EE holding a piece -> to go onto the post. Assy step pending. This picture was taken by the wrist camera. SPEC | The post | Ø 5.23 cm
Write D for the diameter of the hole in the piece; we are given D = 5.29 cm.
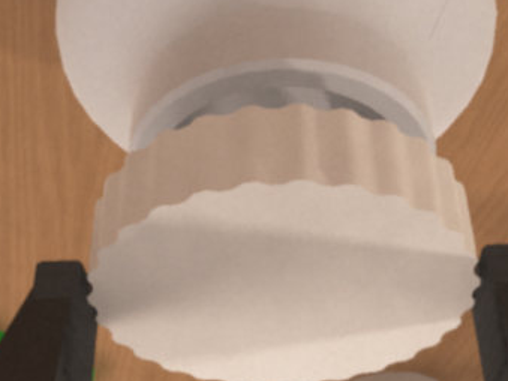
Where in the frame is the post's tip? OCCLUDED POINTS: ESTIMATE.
[282, 177]
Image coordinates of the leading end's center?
[281, 232]
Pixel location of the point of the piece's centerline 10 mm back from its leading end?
[283, 286]
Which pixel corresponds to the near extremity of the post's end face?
[278, 69]
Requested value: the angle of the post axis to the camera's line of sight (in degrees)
51
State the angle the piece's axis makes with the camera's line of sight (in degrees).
55
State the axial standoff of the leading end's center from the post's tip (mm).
13.1
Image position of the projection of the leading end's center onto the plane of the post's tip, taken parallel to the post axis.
[279, 169]
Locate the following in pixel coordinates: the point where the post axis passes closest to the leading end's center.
[285, 240]
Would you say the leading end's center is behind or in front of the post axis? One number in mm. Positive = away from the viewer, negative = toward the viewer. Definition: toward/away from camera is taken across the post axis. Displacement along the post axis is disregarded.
-2.1
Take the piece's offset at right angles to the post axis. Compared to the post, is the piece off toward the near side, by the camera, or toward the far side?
Toward the near side, 2.1 mm.
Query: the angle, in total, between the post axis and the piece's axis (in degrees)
0
